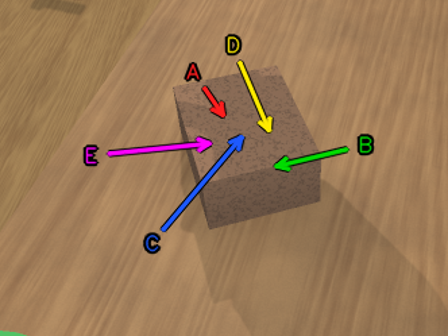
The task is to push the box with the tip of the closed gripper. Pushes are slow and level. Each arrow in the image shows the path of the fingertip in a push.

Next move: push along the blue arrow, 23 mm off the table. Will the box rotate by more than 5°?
Yes
